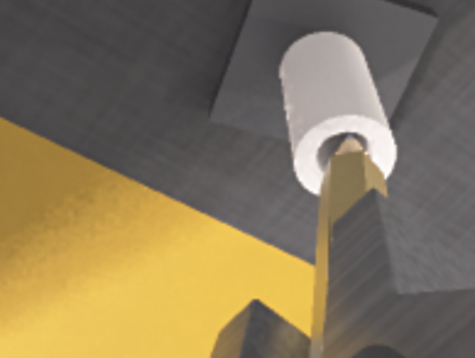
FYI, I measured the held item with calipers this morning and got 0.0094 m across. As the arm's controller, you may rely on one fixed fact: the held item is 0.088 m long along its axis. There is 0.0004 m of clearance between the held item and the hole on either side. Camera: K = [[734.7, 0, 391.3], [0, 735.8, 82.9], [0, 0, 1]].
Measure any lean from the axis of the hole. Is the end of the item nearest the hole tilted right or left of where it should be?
right
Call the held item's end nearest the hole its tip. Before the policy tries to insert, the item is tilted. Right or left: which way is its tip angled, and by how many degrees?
Right, 4 degrees
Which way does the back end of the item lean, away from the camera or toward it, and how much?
Toward the camera, 18 degrees.
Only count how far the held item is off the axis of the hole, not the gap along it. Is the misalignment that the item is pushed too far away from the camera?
No
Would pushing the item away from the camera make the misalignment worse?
No
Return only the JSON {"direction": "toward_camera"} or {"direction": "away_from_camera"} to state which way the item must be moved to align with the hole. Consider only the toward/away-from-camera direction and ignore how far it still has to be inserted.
{"direction": "away_from_camera"}
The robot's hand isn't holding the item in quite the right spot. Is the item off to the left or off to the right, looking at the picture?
It's off to the right.
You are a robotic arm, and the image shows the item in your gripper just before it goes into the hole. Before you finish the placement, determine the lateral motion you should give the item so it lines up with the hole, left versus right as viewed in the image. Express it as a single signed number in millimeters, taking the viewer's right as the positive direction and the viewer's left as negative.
-1.7 mm
